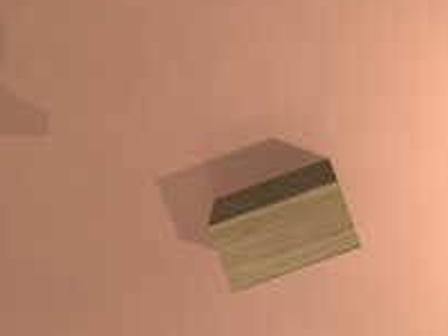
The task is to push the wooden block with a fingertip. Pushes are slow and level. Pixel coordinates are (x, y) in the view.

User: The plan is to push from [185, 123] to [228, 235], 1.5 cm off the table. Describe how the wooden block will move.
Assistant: It slides, and turns counterclockwise by about 40° (seen from above).
